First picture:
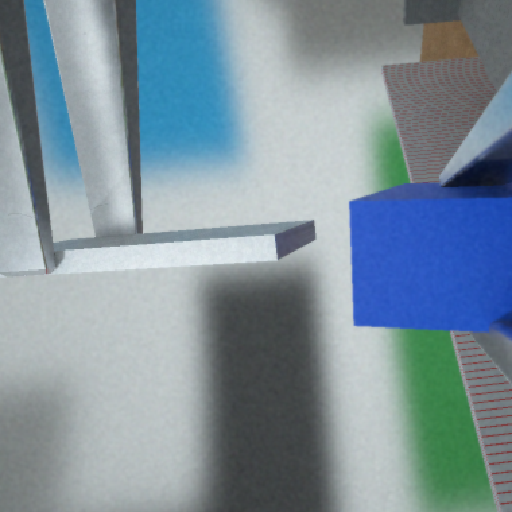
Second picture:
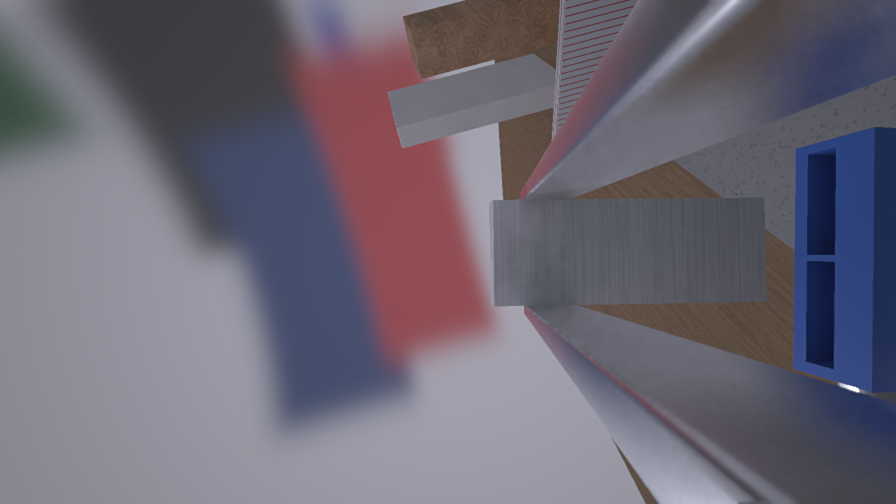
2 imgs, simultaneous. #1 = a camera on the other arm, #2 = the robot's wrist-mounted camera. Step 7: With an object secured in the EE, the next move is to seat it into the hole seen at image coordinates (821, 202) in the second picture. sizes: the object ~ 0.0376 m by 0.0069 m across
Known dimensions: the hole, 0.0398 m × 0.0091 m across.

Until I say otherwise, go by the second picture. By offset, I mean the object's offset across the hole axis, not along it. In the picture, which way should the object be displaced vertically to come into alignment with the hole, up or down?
Up
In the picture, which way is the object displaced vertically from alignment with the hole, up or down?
Down
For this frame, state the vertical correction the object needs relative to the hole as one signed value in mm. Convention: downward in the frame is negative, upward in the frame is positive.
+18.2 mm
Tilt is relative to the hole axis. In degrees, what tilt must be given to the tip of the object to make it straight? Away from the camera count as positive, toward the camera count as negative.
+3°
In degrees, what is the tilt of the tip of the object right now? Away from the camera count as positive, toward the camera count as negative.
-3°
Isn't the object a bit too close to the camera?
Yes
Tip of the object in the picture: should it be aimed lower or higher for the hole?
lower
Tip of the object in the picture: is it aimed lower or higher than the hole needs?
higher
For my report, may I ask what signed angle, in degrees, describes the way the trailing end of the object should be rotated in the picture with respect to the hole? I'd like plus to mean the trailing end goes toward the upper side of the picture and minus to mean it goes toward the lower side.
+2°
